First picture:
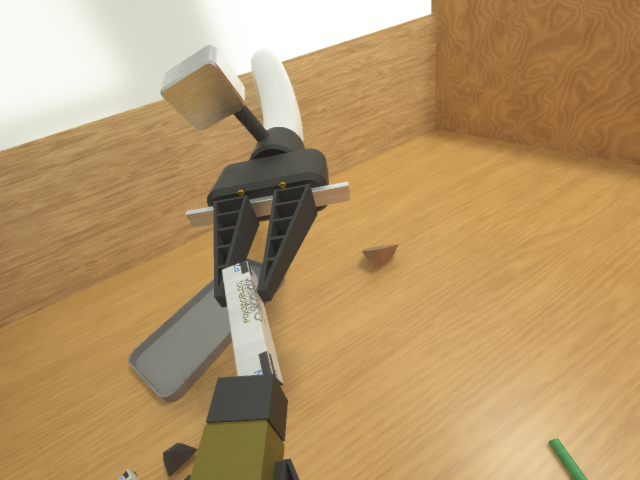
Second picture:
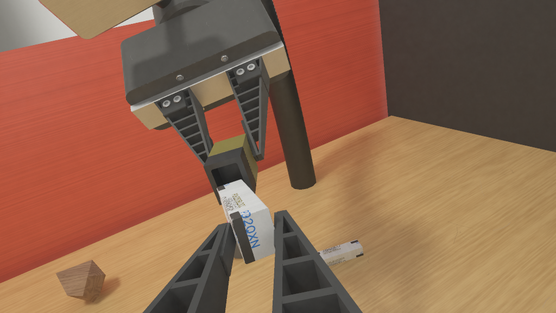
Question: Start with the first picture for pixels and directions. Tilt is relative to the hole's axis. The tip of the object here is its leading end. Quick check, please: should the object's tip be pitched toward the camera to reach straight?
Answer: Yes
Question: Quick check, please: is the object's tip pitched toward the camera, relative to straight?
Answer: No
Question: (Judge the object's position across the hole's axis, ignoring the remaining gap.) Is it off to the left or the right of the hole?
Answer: right
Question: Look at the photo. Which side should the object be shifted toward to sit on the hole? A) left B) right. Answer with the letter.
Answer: A
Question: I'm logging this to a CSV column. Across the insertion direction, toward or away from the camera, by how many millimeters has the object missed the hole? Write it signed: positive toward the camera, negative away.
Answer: -8.1
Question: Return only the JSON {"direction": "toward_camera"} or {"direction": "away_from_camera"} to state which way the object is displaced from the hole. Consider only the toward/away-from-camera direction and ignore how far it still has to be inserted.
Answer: {"direction": "away_from_camera"}
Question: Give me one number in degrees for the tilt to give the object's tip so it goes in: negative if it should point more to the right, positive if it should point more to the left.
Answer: +21°
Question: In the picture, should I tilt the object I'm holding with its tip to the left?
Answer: Yes
